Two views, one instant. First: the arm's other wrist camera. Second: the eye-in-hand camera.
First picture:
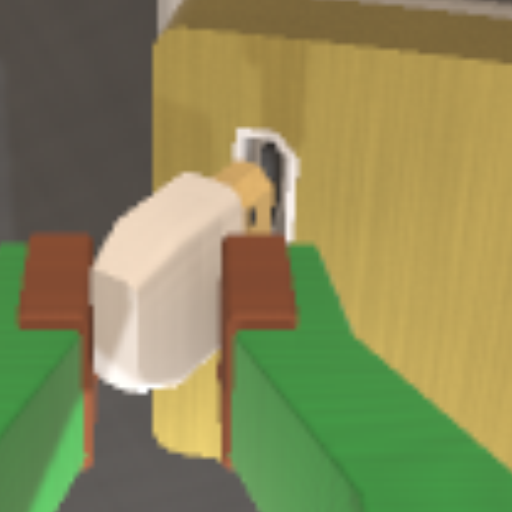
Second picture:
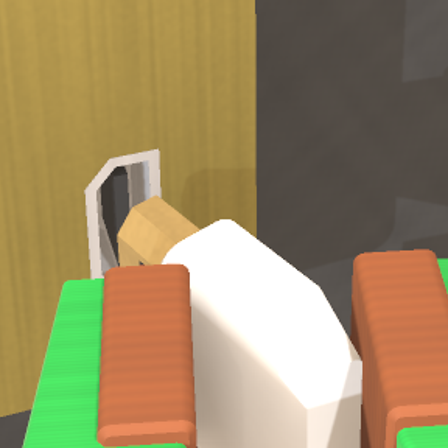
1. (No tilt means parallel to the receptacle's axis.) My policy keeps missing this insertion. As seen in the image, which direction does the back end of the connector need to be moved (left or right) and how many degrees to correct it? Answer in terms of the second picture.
Left, 22 degrees
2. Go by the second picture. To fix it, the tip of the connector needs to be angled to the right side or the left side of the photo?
It needs to be angled to the right side.
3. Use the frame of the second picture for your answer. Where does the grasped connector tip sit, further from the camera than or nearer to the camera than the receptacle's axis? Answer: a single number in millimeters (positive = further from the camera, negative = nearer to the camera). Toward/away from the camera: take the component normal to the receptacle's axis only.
0.2
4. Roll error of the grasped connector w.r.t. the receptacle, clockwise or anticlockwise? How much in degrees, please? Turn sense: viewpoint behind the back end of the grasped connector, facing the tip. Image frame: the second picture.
0°
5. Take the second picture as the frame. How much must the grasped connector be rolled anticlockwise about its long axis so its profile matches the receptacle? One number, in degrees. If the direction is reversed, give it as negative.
0
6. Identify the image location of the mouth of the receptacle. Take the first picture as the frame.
(264, 195)
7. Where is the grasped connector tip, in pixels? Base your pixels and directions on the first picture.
(255, 217)
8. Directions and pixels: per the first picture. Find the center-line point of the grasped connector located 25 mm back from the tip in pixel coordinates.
(122, 326)
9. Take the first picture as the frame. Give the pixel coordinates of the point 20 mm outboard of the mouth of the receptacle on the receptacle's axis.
(230, 287)
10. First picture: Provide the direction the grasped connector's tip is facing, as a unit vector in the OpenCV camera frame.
[0.58, -0.47, 0.67]
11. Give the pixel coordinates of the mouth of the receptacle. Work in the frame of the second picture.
(125, 227)
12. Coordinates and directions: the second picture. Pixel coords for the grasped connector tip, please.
(139, 266)
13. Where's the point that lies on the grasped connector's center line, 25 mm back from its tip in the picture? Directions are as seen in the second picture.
(324, 430)
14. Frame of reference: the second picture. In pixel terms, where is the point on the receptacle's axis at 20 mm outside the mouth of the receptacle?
(179, 383)
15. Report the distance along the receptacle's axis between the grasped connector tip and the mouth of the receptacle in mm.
5.4 mm
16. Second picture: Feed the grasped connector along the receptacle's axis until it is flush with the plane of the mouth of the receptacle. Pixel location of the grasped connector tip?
(126, 228)
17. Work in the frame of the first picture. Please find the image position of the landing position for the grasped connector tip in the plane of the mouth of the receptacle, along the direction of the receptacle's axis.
(263, 194)
